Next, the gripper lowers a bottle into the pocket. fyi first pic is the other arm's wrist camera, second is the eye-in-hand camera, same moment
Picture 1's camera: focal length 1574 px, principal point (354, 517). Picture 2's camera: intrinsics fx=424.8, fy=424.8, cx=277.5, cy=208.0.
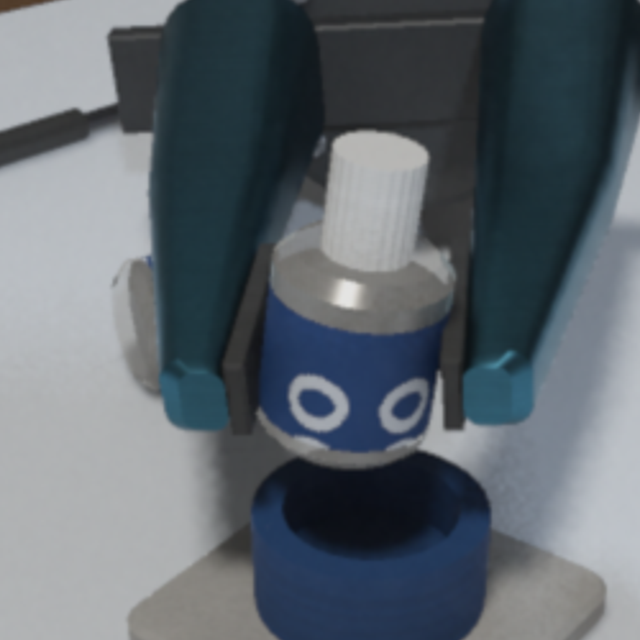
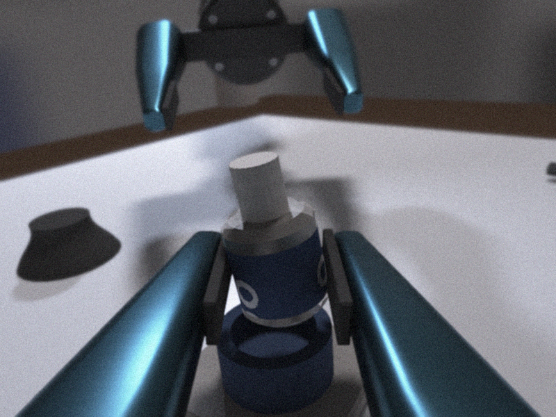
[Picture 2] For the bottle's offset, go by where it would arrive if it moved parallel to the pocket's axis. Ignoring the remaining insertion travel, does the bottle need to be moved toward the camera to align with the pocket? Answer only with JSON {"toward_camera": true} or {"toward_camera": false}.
{"toward_camera": false}

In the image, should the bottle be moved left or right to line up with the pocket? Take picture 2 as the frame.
Left

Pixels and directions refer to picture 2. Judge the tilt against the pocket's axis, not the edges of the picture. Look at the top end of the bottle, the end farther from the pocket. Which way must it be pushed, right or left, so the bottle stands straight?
Right

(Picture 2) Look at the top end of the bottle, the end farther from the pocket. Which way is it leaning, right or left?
Left

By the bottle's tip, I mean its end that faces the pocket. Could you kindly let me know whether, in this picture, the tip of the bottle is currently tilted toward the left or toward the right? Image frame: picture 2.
The tip is tilted toward the right.
